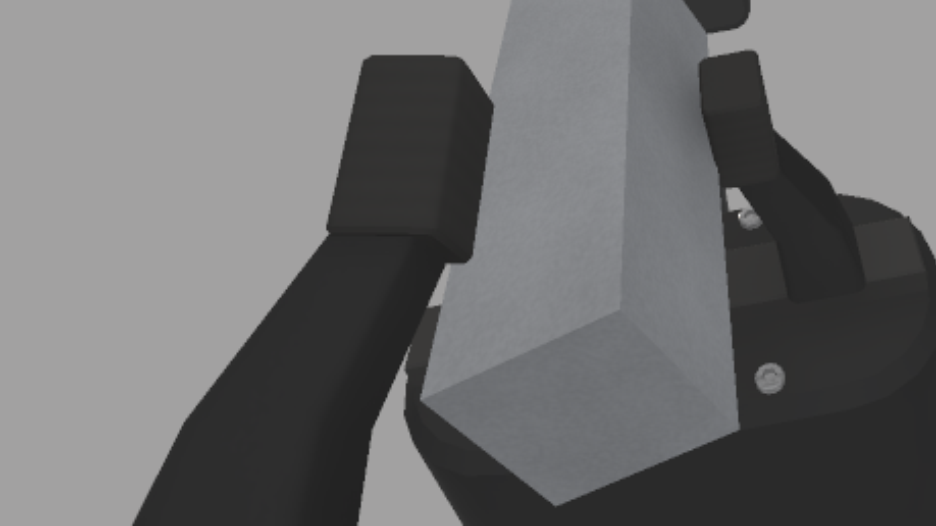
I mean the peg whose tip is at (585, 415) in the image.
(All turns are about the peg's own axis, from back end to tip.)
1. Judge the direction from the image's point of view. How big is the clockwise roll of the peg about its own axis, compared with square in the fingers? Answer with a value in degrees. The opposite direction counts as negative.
-19
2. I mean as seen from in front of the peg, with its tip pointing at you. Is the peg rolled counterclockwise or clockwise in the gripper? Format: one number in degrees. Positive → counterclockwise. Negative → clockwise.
+19
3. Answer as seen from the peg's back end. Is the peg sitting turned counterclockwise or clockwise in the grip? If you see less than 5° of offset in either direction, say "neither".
clockwise
